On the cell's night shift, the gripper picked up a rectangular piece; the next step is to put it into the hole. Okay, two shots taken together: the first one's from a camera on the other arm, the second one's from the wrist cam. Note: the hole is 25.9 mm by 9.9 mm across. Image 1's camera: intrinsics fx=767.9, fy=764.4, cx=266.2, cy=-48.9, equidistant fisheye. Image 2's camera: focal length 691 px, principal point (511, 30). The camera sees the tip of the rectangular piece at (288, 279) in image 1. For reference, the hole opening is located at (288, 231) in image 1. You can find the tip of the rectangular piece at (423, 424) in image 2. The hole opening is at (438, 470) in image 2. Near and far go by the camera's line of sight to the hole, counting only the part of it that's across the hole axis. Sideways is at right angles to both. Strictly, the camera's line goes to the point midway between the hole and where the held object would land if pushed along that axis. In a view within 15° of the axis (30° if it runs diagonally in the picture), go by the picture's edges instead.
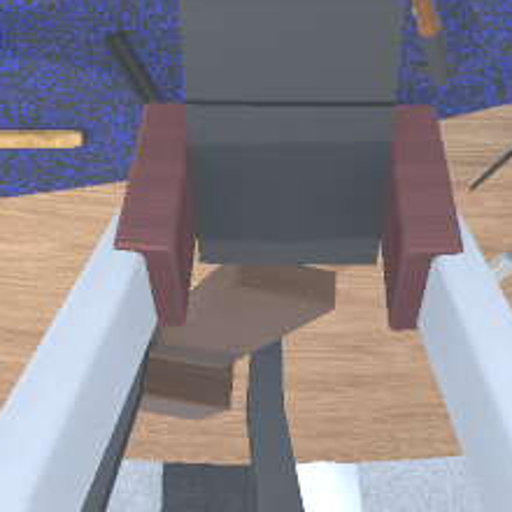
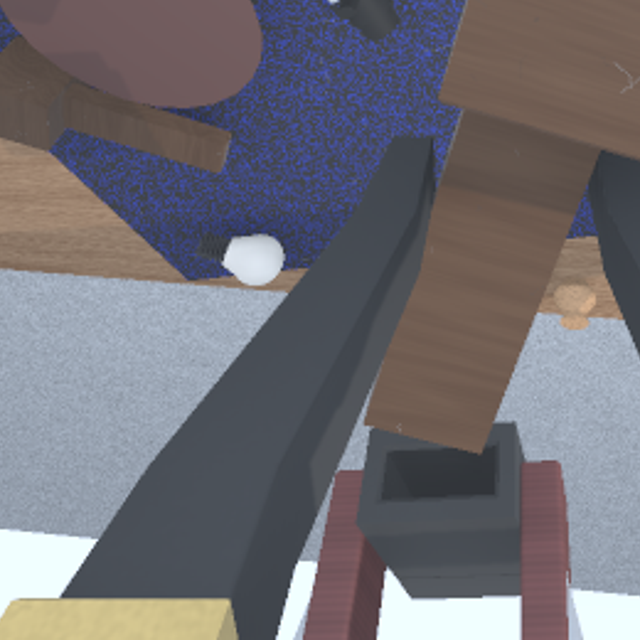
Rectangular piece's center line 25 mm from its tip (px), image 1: (247, 306)
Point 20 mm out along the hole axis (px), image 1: (287, 290)
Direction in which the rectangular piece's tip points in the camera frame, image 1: [0.38, -0.62, -0.68]
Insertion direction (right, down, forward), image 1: [-0.01, -0.90, -0.43]
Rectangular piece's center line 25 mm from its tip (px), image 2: (456, 333)
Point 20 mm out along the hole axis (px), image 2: (421, 433)
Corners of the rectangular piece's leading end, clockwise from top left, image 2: (374, 398), (476, 423), (474, 452), (368, 425)
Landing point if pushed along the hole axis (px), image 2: (439, 459)
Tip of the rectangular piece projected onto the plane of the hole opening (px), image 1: (289, 223)

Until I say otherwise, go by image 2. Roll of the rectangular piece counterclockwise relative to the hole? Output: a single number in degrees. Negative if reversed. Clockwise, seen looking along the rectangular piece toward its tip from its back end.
-3

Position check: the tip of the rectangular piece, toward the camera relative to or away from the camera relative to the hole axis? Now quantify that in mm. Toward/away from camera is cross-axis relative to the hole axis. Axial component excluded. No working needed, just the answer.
2.0 mm away

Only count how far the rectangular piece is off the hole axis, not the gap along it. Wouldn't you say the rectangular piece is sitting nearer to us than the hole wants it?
No

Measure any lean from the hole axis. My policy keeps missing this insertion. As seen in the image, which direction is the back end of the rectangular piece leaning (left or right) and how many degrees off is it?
Right, 31 degrees

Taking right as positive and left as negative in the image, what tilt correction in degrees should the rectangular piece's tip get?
31°

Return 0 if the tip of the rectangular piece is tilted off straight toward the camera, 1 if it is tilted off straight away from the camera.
0

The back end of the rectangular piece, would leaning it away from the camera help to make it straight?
No

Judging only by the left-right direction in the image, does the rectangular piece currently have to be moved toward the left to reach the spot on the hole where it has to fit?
Yes

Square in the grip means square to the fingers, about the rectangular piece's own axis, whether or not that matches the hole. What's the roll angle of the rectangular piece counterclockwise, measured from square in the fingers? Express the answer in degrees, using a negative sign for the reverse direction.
0
